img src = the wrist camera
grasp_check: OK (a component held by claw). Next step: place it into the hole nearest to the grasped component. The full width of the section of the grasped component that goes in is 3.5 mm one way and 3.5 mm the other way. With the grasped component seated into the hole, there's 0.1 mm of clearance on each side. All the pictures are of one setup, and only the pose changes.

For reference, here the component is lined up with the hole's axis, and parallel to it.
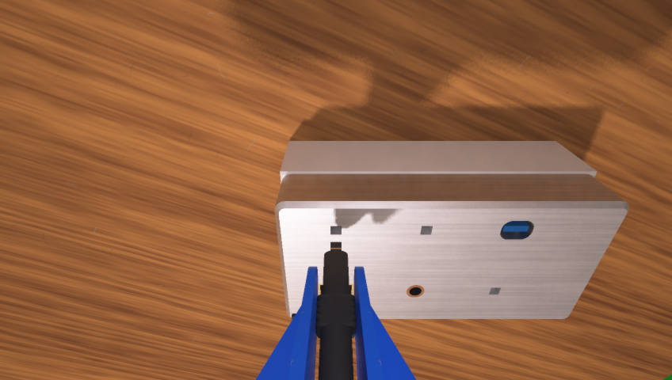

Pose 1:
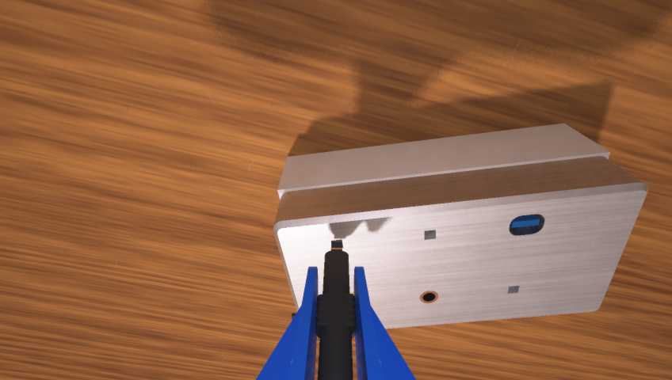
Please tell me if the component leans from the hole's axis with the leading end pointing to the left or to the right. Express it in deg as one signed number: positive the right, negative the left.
0.5
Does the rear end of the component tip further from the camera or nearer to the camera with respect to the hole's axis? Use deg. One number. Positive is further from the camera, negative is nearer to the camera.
0.1
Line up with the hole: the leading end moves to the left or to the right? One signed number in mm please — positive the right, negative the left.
0.1
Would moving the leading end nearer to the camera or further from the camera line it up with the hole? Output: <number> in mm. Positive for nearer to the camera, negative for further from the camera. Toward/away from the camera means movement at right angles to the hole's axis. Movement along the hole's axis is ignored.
-2.7
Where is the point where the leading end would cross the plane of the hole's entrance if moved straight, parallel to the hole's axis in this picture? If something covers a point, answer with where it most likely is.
(336, 238)

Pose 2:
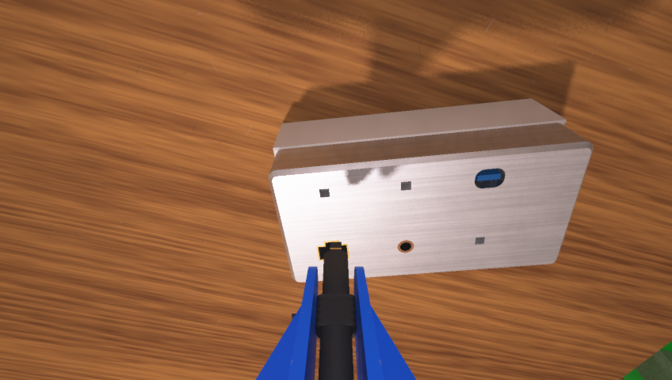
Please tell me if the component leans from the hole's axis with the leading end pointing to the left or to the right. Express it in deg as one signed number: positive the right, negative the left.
-0.1
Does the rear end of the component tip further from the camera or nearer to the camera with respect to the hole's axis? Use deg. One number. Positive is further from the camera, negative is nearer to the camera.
-0.1
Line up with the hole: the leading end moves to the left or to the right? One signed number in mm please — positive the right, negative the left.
-4.4
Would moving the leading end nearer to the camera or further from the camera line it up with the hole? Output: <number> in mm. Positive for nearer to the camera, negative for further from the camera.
3.5
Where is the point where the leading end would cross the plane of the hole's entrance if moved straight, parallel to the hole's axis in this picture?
(335, 200)

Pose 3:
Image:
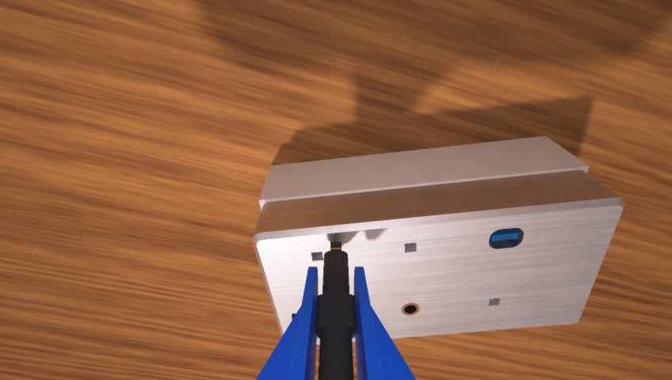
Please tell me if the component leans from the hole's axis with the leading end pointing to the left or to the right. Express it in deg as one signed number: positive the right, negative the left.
0.7
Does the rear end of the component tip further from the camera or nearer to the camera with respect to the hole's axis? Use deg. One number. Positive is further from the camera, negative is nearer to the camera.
1.1
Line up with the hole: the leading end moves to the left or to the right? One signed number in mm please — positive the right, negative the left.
-6.0
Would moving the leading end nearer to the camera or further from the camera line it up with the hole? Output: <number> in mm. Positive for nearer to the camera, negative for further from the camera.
-5.7
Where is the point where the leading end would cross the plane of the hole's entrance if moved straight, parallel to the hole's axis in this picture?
(335, 243)
